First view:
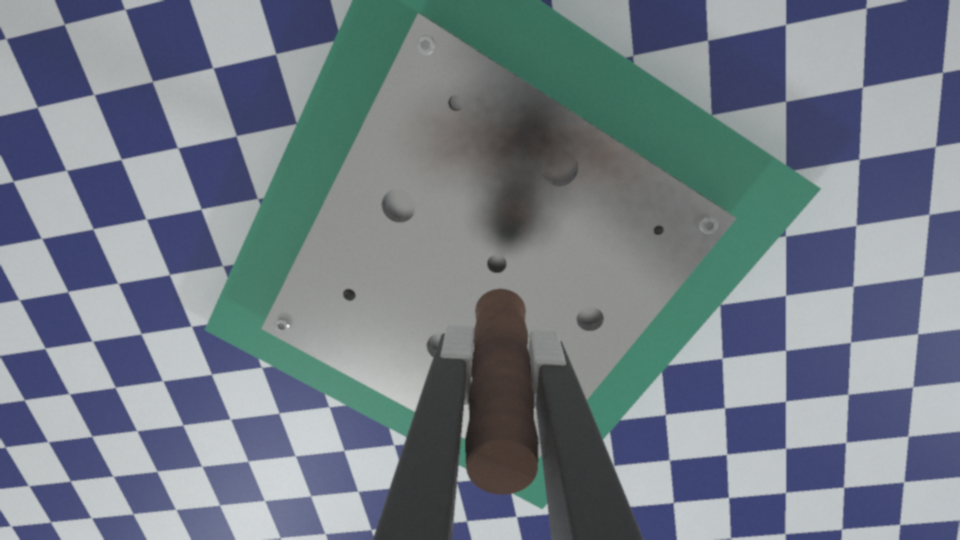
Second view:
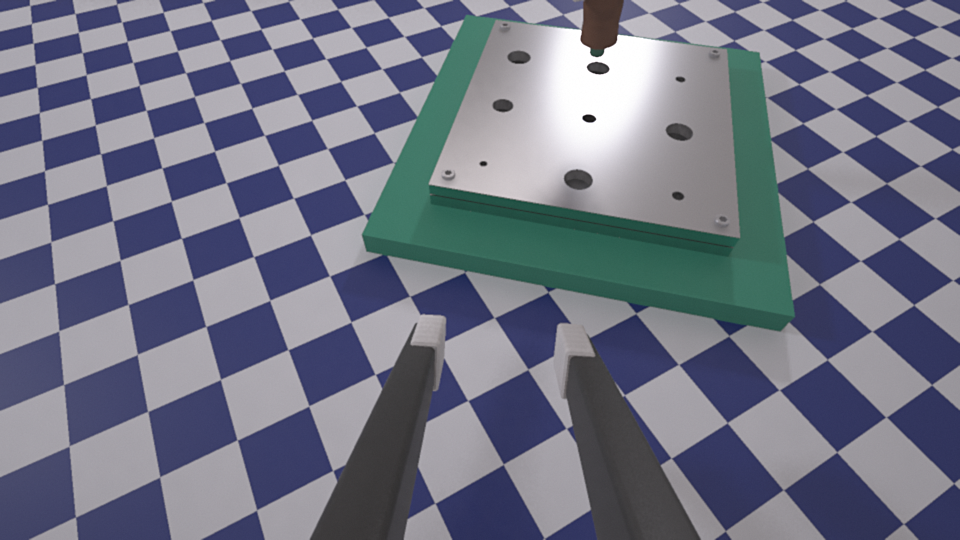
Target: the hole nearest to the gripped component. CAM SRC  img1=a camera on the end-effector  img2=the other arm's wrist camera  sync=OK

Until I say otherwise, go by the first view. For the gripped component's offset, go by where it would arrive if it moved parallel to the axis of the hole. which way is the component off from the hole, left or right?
right
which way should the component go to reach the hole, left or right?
left
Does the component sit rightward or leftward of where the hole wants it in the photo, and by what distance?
Rightward, 2.2 mm
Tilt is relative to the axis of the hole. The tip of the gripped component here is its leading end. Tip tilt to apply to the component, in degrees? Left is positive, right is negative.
-3°
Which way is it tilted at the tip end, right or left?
left
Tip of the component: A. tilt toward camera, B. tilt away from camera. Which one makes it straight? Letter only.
B
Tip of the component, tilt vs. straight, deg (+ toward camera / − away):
2°
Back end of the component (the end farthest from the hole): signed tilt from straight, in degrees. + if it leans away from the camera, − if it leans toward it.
2°
